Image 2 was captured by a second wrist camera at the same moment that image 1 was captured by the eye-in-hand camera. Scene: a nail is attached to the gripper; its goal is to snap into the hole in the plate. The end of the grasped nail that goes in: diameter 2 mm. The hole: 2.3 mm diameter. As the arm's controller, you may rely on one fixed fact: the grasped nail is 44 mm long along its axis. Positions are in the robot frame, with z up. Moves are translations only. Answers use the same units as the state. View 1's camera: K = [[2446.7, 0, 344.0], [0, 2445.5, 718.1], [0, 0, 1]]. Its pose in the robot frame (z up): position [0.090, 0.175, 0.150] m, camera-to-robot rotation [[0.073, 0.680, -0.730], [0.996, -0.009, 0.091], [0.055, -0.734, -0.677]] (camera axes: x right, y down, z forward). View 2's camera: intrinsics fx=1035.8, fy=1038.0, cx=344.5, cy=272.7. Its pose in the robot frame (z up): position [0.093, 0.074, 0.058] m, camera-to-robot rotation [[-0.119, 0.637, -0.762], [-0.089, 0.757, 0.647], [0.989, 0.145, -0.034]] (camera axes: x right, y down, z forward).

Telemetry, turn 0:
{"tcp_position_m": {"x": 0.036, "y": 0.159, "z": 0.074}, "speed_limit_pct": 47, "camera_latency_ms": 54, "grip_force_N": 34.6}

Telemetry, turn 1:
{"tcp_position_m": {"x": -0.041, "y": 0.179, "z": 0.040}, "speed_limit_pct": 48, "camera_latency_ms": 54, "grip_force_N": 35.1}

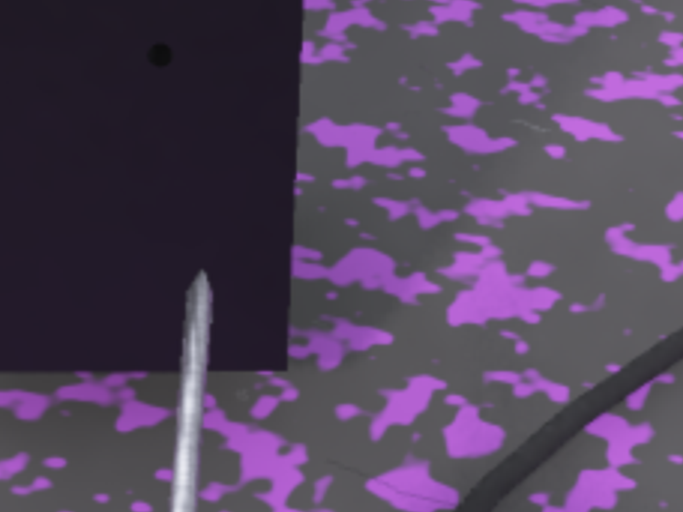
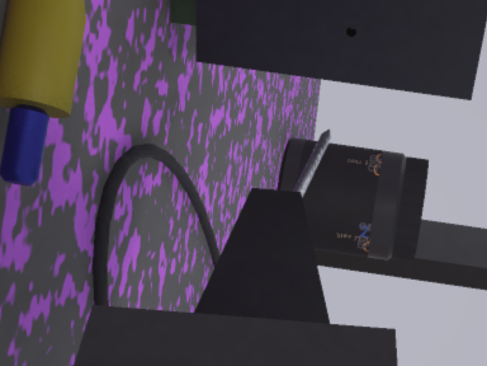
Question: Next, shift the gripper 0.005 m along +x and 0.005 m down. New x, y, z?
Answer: {"x": -0.036, "y": 0.179, "z": 0.035}

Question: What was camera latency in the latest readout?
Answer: 54 ms

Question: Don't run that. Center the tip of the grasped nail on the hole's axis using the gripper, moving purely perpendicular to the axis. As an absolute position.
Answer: {"x": -0.041, "y": 0.177, "z": 0.040}
